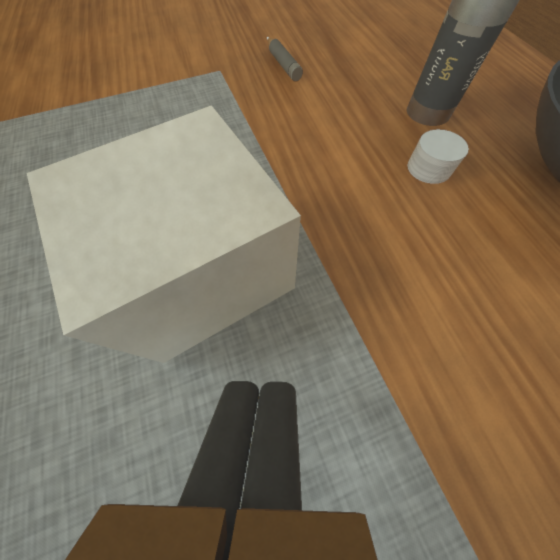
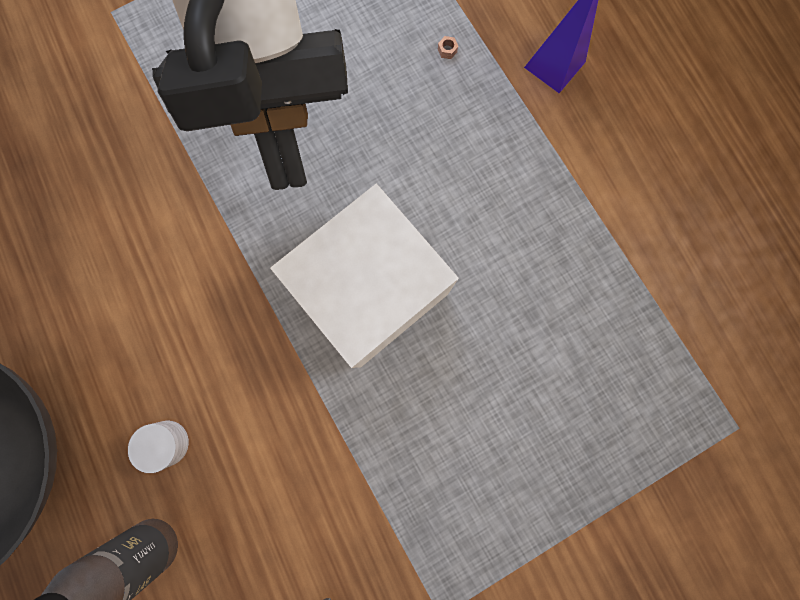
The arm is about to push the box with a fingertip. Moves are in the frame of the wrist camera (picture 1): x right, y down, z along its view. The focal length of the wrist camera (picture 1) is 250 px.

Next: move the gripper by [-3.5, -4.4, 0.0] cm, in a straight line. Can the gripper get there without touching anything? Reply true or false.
false

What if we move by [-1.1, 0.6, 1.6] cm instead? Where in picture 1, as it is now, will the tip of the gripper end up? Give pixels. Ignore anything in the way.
[237, 387]

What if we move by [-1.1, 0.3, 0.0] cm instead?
[232, 399]
